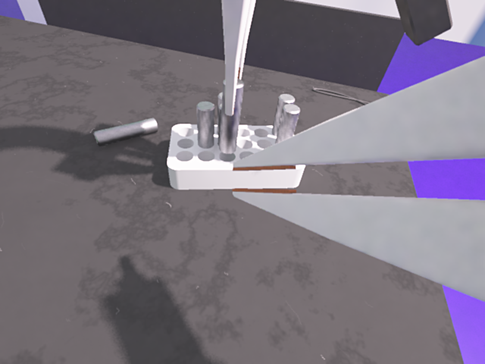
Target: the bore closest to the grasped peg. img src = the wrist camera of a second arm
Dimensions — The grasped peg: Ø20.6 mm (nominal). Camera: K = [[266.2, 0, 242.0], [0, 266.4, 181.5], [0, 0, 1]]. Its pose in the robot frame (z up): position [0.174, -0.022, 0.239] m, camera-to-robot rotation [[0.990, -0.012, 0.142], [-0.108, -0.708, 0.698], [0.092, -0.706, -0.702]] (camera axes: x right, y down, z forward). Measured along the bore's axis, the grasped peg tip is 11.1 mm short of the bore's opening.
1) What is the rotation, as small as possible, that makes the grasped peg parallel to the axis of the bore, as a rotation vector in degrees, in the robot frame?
[-1, -1, 0]

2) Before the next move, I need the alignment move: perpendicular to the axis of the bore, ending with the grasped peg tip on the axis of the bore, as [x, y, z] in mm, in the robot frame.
[0.0, 0.1, 0.0]

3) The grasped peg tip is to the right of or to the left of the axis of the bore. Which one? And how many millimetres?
0.0 mm

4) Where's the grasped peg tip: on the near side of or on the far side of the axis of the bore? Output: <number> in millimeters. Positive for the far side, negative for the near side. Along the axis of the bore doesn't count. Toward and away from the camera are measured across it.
-0.1
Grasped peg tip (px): [227, 149]
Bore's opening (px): [227, 156]
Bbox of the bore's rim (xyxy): [218, 151, 235, 161]
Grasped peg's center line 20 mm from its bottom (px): [228, 135]
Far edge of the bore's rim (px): [227, 151]
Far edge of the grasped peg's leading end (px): [227, 144]
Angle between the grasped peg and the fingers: 0°
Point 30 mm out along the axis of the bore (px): [228, 135]
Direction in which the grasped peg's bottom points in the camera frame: [-0.11, 0.70, 0.70]
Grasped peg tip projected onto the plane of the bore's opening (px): [227, 156]
